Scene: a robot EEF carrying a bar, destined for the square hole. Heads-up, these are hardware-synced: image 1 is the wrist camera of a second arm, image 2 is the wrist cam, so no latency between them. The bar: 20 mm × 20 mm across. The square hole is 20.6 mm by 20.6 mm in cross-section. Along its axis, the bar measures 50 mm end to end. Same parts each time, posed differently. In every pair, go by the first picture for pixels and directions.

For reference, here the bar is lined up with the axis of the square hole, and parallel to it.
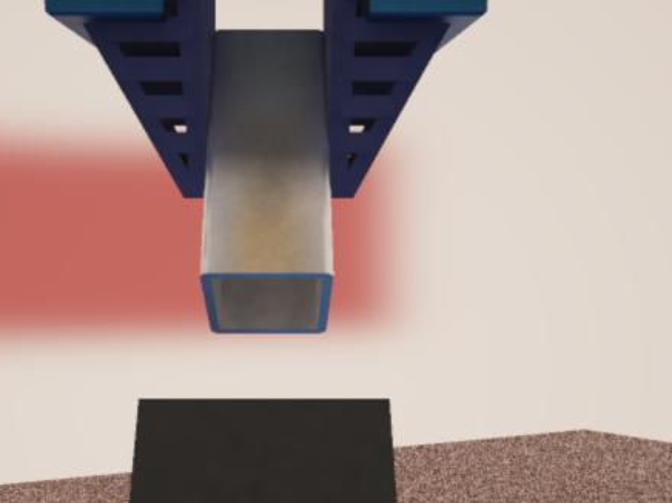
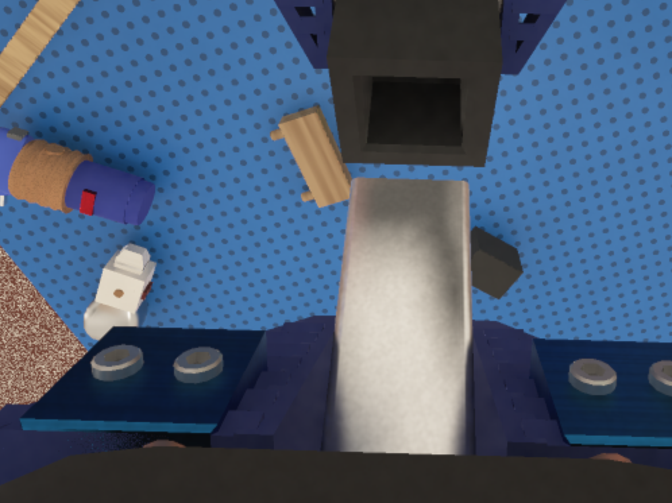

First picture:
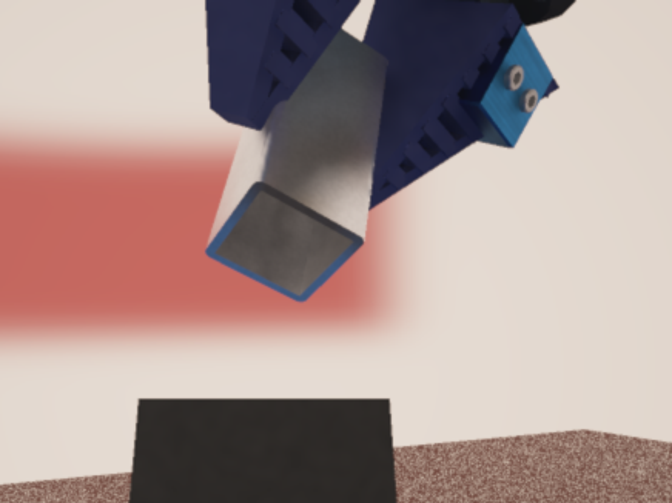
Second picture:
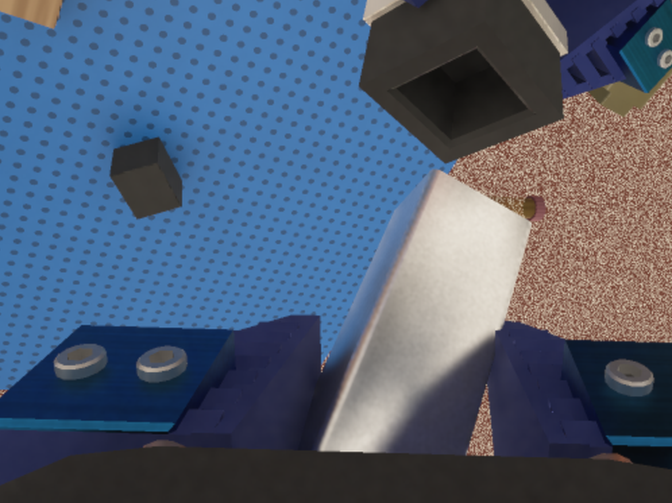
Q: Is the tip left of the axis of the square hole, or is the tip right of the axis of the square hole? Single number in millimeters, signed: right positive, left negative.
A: 2.3
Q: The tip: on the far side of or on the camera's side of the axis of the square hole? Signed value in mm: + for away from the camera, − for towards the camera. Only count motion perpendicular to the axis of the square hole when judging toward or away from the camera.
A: -2.8
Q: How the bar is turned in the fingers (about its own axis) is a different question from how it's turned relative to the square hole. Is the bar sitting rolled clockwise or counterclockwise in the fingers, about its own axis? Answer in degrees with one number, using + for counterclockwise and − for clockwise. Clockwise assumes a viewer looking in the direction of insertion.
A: -23.2
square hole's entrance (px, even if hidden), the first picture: (266, 437)
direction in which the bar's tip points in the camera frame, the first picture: [-0.16, 0.81, -0.56]

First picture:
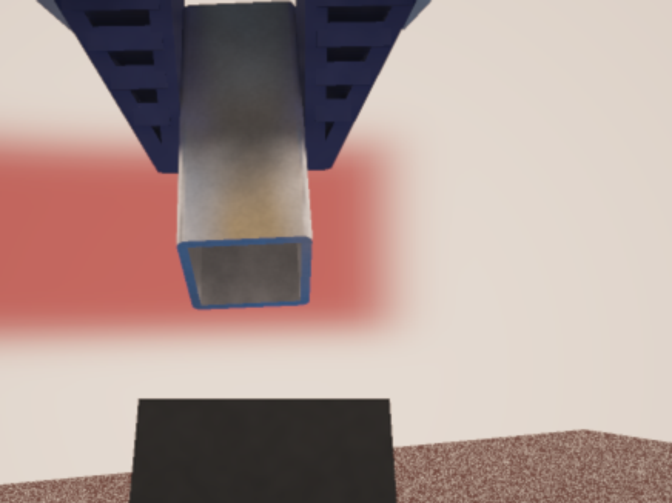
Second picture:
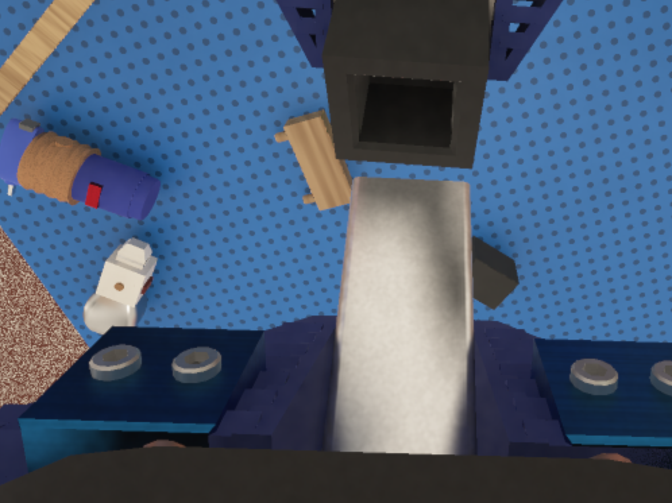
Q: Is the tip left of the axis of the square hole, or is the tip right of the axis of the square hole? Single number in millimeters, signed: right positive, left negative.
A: -3.2
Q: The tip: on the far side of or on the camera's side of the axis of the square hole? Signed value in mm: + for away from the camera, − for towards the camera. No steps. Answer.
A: -3.4
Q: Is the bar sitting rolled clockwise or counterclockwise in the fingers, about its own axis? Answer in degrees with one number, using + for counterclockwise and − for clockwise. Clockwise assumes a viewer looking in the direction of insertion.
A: -1.7
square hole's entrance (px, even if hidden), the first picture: (266, 437)
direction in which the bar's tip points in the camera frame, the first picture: [0.04, 0.91, -0.42]

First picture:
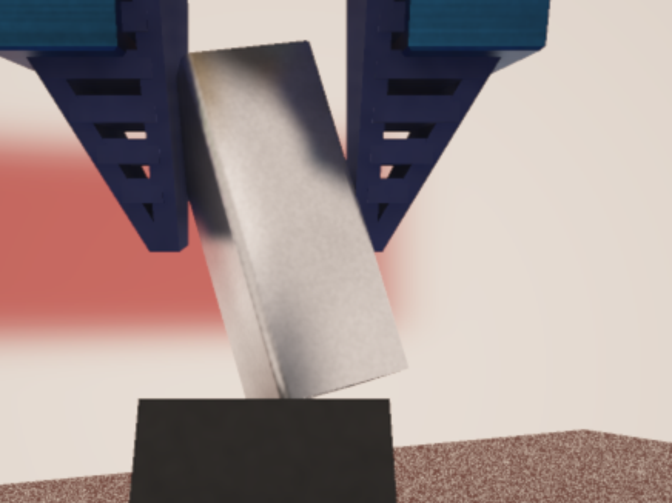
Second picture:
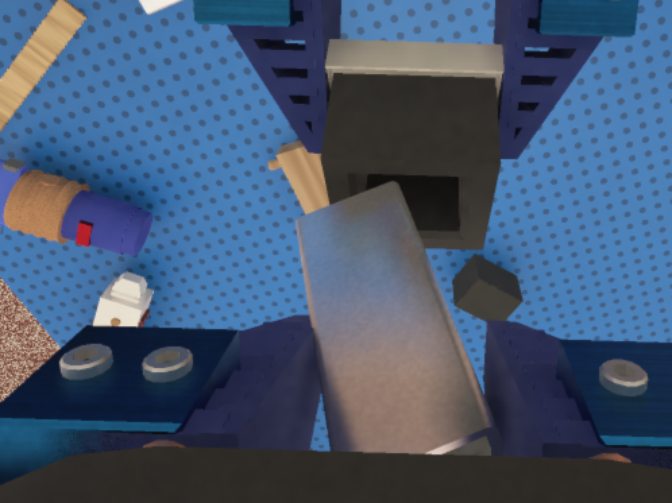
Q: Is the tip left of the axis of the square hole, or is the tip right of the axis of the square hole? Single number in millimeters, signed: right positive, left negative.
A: 8.9
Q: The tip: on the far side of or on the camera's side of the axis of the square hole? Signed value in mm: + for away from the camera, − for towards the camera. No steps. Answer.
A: -0.2
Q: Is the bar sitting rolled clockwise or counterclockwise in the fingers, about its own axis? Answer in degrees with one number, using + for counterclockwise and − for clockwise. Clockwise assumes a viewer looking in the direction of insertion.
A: 16.8
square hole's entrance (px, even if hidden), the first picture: (266, 437)
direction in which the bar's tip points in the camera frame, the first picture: [0.28, 0.96, -0.07]
